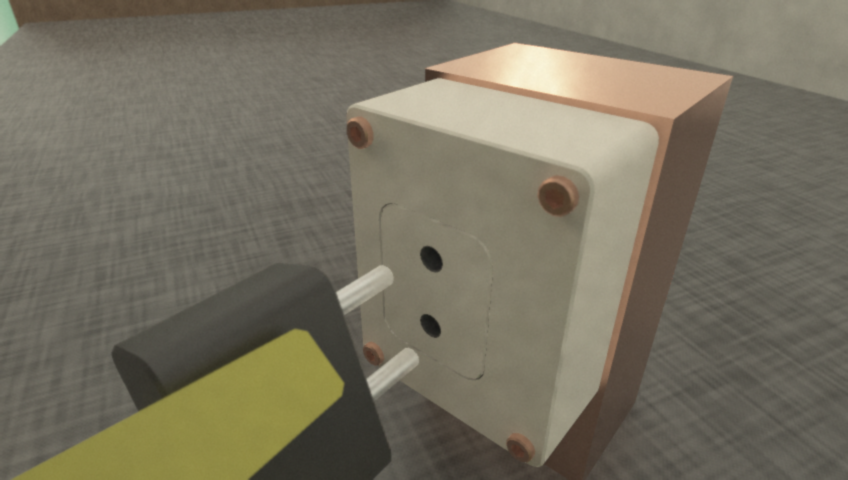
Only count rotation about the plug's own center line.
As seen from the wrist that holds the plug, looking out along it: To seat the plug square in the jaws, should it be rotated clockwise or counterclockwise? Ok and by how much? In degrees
32.0° counterclockwise
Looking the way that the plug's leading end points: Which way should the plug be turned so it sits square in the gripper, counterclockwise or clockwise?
Counterclockwise
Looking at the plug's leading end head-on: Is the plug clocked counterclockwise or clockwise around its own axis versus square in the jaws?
Counterclockwise
